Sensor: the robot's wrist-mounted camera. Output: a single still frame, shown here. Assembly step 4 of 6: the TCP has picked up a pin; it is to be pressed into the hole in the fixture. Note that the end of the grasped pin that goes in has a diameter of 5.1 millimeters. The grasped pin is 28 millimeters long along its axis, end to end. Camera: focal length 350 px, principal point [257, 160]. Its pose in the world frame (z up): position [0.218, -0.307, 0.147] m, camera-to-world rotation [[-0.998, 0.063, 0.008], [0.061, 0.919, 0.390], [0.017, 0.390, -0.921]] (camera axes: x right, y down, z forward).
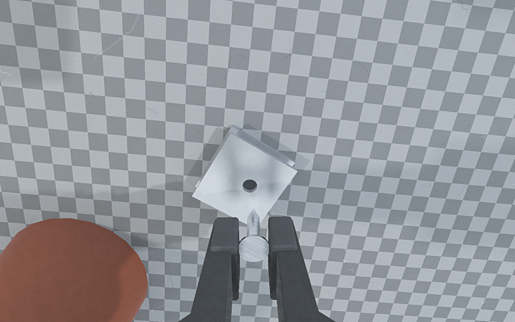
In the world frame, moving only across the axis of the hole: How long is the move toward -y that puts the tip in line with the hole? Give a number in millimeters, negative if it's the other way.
9
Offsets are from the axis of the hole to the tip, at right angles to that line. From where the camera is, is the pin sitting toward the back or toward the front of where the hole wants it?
back
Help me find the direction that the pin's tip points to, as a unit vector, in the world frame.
[0.00, 0.00, -1.00]
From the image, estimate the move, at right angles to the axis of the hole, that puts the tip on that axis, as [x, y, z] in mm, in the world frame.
[0.9, -9.0, 0.0]
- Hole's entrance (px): [249, 186]
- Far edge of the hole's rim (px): [249, 192]
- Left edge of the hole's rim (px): [242, 186]
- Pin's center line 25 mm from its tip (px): [253, 244]
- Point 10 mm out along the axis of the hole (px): [249, 197]
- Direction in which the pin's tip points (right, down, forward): [-0.02, -0.39, 0.92]
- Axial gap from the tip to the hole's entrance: 4 mm
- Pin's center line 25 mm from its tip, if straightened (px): [253, 244]
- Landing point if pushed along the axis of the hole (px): [253, 204]
